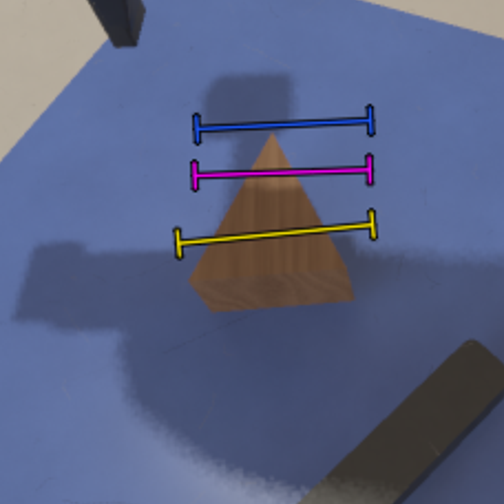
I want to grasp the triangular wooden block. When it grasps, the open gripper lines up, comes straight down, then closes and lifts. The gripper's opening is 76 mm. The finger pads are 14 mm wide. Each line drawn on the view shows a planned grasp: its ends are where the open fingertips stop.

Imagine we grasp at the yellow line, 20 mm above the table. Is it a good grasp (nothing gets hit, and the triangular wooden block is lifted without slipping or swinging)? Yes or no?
Yes
